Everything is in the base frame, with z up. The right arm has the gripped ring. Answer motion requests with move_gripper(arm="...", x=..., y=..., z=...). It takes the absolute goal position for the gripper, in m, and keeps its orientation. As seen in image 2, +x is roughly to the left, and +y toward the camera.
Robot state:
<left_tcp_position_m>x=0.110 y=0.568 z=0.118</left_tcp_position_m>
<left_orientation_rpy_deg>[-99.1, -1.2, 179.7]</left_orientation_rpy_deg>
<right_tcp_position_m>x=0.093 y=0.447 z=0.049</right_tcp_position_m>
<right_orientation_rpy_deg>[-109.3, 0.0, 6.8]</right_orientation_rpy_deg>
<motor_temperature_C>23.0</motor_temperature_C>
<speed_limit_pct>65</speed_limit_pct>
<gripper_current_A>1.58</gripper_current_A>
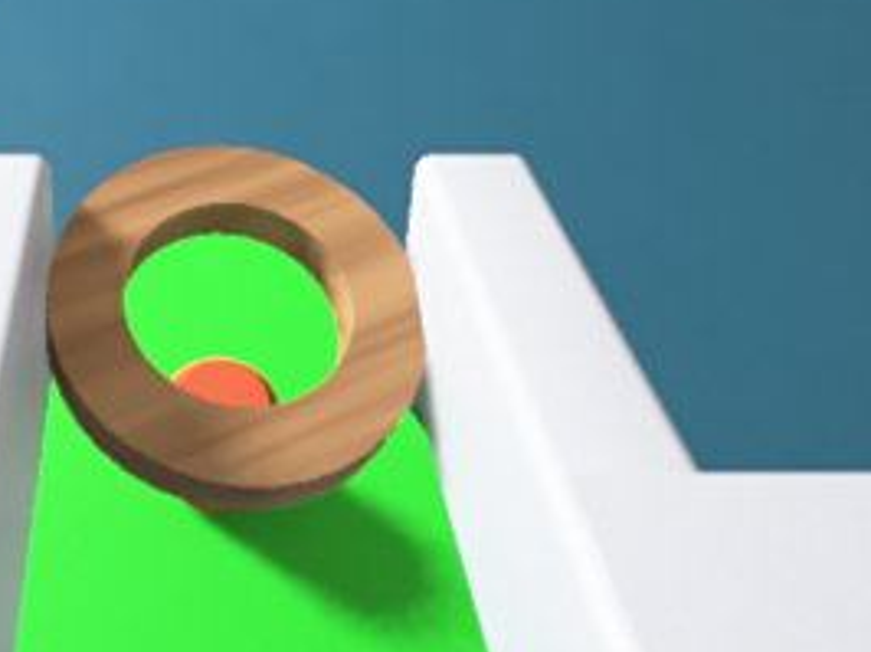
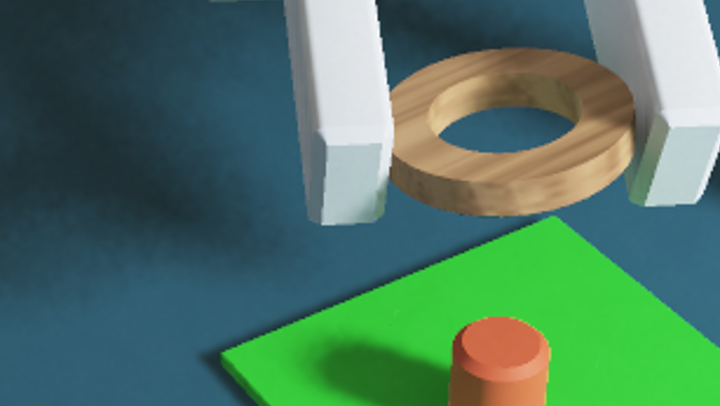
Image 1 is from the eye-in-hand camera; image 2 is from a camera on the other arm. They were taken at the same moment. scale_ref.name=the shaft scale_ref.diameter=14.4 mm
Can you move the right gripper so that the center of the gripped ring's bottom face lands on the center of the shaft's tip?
move_gripper(arm="right", x=0.092, y=0.455, z=0.020)
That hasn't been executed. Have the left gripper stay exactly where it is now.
move_gripper(arm="left", x=0.110, y=0.568, z=0.118)
